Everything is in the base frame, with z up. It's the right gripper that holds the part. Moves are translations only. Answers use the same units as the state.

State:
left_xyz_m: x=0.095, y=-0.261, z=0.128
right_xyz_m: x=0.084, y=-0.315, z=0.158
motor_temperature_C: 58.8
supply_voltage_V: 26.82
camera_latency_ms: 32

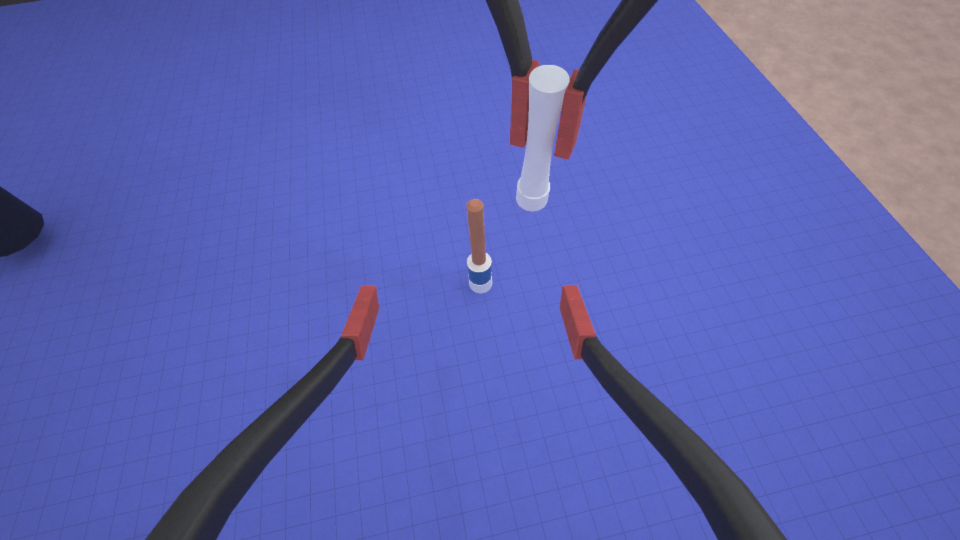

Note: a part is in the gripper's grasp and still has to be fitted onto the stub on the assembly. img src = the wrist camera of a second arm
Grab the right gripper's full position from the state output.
x=0.084, y=-0.315, z=0.158

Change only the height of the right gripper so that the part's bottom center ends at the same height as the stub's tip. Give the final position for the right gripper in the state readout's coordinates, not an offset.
x=0.084, y=-0.315, z=0.138

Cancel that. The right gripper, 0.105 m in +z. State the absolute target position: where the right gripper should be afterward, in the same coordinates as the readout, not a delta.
x=0.084, y=-0.315, z=0.263
